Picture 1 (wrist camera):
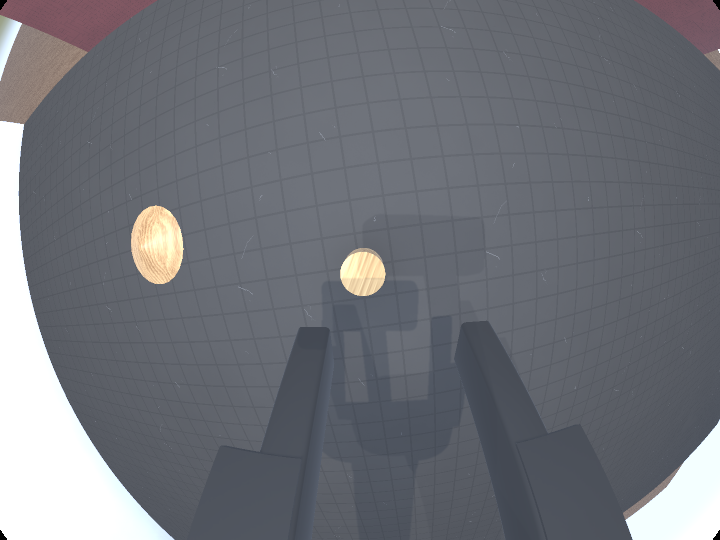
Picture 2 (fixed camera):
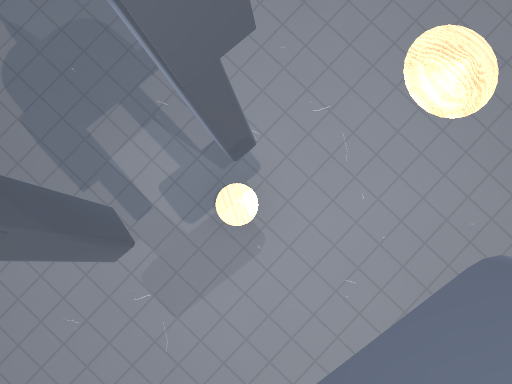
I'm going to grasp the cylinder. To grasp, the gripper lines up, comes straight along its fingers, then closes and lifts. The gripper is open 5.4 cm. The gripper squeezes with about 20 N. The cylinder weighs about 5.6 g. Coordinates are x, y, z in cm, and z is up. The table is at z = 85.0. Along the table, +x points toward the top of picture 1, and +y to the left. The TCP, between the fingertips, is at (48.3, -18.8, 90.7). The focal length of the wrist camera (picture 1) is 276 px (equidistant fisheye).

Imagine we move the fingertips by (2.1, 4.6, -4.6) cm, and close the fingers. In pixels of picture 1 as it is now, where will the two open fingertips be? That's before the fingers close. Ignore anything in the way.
(266, 275) and (356, 273)

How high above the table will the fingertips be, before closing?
1.1 cm

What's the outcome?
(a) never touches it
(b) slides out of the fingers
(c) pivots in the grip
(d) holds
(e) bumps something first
e

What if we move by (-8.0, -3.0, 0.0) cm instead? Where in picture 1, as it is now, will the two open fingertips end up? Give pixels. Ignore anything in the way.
(392, 465) and (481, 454)

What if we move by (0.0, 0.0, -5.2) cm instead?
(343, 307) and (431, 305)

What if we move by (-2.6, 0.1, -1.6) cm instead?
(336, 375) and (439, 371)

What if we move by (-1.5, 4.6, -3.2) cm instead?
(263, 340) and (355, 342)
